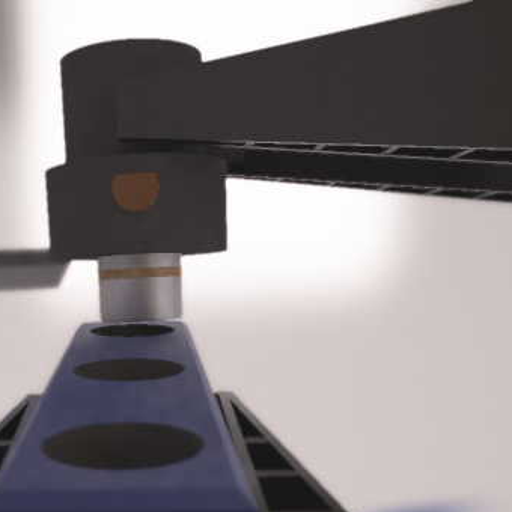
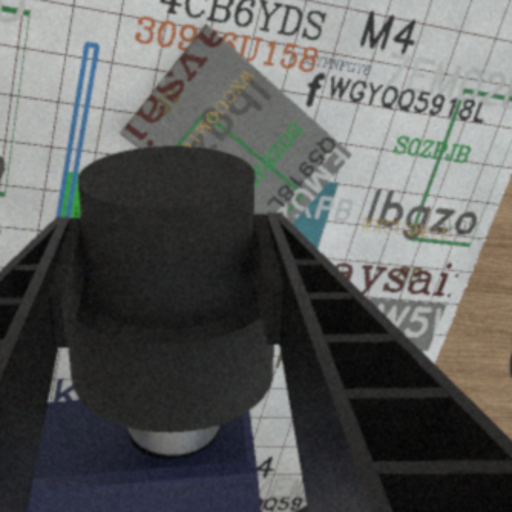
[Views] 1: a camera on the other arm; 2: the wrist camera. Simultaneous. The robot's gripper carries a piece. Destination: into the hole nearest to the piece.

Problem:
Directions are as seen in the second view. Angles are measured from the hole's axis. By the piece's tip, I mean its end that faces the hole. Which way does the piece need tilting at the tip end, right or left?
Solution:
Right
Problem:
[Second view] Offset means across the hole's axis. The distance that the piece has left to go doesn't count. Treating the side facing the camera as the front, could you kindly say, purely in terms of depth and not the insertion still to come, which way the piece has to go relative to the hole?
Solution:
Toward the back
